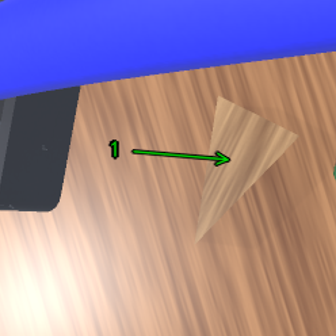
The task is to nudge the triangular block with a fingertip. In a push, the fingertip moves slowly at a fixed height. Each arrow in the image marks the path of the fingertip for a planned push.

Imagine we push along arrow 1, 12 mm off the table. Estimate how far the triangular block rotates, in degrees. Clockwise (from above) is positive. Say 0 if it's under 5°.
0
